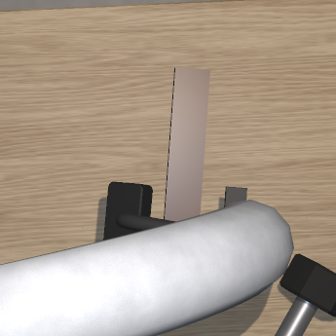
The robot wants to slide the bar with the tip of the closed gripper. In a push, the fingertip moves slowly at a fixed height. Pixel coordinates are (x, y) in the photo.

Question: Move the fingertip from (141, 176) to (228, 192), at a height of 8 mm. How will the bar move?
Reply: It slides, and turns counterclockwise by about 40° (seen from above).
